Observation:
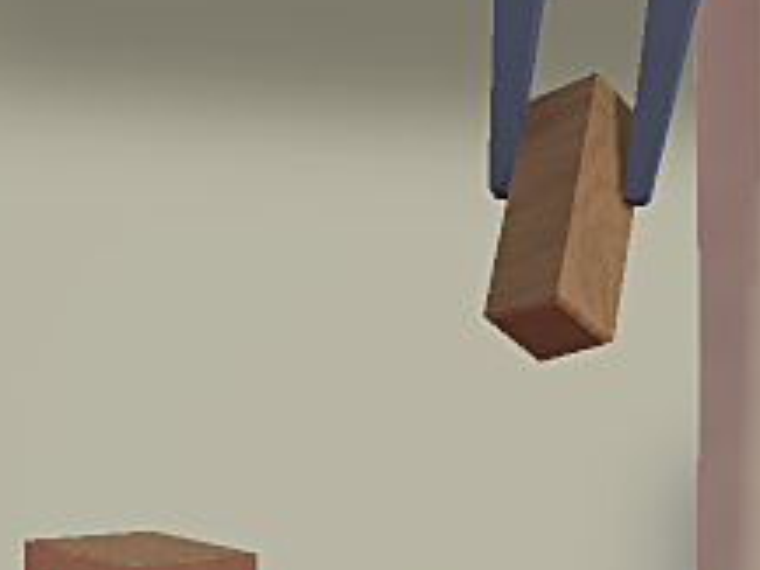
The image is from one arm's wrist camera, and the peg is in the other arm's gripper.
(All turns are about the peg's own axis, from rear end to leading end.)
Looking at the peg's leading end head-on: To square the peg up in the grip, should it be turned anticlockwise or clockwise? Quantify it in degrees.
clockwise, 29°
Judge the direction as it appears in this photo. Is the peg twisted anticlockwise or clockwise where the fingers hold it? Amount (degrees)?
anticlockwise, 29°
